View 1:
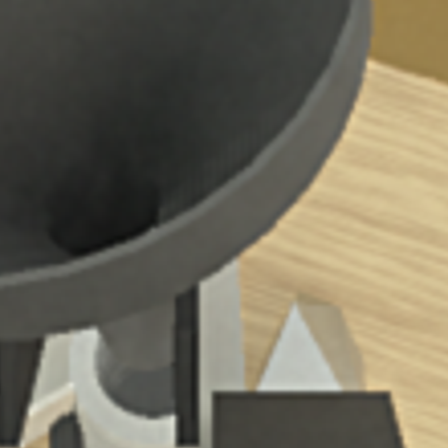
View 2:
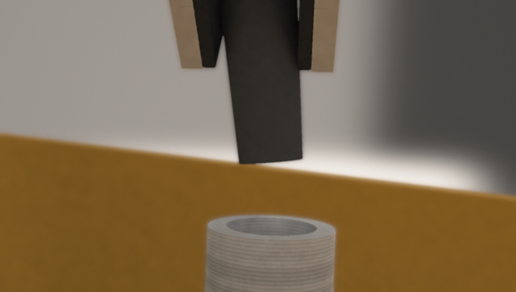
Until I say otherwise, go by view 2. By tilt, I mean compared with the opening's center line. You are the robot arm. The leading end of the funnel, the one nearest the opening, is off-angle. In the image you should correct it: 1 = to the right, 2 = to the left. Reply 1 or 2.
2
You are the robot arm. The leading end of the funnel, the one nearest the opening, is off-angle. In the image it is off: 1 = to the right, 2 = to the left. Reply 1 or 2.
1
